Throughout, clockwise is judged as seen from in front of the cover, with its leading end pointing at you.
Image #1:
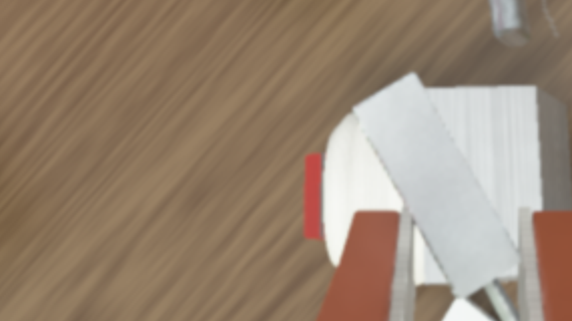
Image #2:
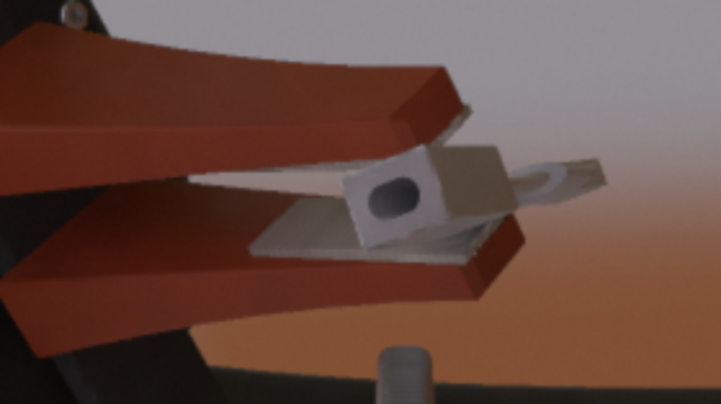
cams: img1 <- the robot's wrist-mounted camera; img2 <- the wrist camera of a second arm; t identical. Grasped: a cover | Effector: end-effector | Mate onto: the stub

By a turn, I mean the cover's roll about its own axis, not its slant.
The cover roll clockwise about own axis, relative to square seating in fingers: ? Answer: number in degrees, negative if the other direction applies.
-5.2
